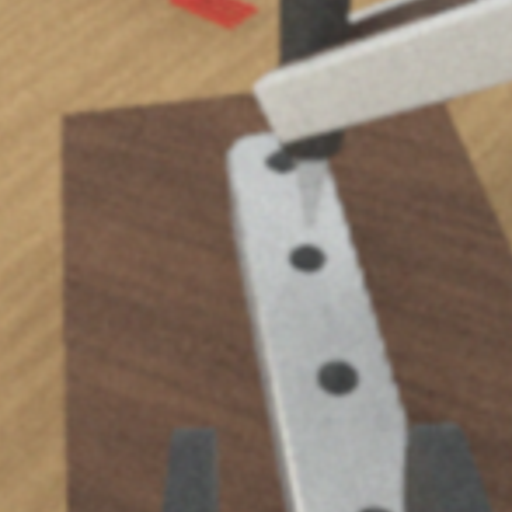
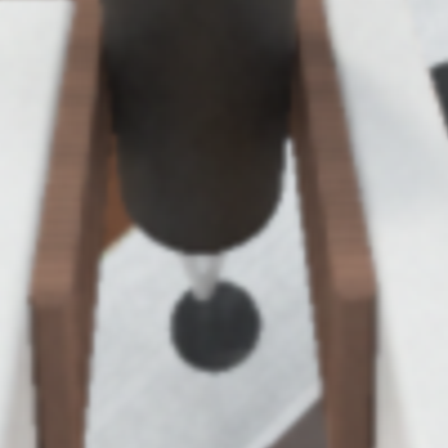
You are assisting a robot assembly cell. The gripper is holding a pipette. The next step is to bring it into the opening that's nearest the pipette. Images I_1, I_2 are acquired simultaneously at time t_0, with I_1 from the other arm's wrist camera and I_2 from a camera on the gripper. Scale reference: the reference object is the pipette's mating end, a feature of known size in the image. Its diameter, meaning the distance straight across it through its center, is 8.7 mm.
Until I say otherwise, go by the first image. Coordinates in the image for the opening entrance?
[307, 258]
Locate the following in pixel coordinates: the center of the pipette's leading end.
[309, 228]
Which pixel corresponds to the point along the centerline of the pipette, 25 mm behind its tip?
[311, 136]
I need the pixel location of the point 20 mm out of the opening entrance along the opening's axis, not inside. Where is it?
[308, 198]
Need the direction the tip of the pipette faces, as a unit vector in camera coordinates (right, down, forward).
[0.02, 0.76, 0.65]
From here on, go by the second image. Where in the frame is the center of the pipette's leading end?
[203, 291]
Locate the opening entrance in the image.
[215, 325]
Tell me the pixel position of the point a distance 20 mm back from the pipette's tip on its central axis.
[201, 195]
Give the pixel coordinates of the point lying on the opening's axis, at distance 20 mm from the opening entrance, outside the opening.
[191, 251]
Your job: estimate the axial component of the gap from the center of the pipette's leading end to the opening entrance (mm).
10.5
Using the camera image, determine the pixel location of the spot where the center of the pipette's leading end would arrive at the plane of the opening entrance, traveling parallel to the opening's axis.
[215, 328]
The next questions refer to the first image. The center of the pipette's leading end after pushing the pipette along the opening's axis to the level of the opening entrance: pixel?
[308, 258]
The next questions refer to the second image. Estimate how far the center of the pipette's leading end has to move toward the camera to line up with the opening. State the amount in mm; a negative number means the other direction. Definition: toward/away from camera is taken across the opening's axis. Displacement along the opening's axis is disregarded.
-0.3
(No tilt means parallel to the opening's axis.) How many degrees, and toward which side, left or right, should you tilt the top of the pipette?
7 degrees, left
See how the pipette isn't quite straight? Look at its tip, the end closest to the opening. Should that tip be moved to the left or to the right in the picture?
Right
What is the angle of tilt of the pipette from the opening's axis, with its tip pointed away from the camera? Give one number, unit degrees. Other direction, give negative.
-1
